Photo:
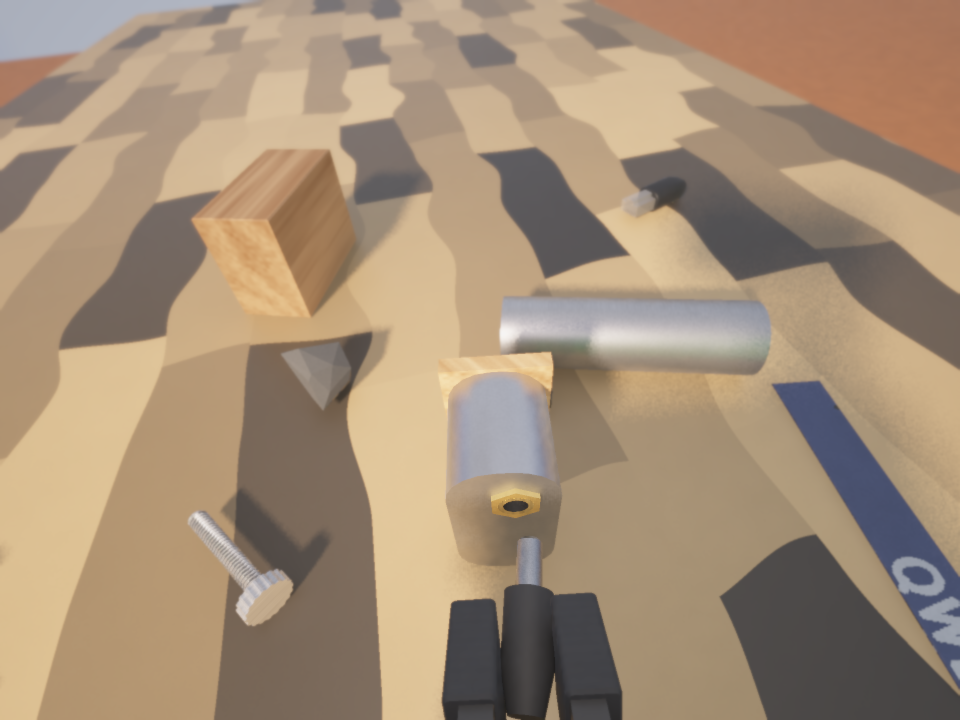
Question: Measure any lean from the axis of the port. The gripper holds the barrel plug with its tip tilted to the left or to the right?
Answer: The tip is tilted to the right.

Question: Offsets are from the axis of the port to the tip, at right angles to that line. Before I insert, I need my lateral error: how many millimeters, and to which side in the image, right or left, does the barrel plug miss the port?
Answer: 2 mm, right

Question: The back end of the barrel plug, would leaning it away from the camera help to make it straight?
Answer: Yes

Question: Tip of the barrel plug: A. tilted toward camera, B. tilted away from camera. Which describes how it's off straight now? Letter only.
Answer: B
